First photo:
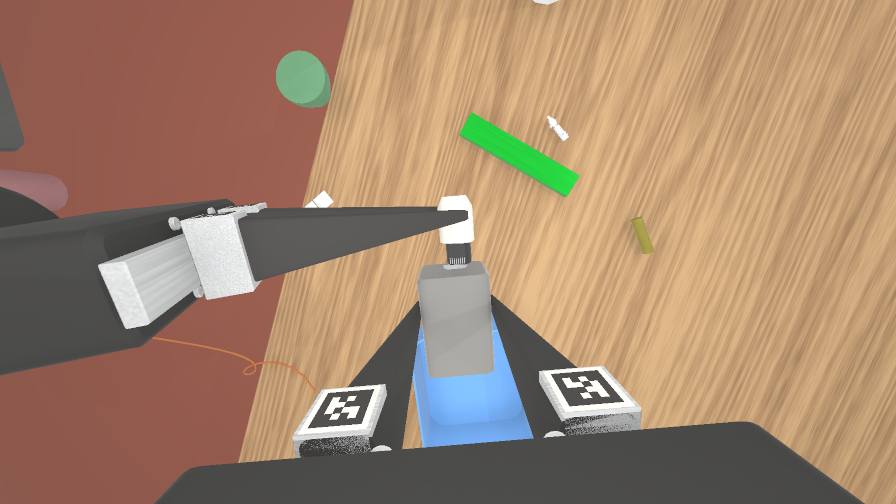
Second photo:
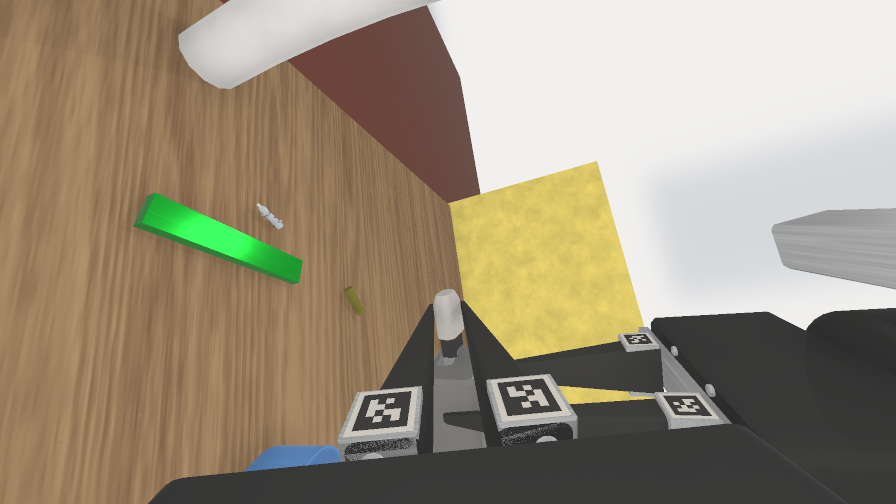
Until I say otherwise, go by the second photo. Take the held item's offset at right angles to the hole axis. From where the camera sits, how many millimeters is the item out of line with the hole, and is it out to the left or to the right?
4.9 mm, to the right
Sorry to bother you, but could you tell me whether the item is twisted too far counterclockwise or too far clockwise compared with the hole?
Clockwise
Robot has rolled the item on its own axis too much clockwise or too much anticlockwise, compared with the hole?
clockwise
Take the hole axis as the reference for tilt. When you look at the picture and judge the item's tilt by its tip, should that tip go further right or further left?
The tip should go further left.
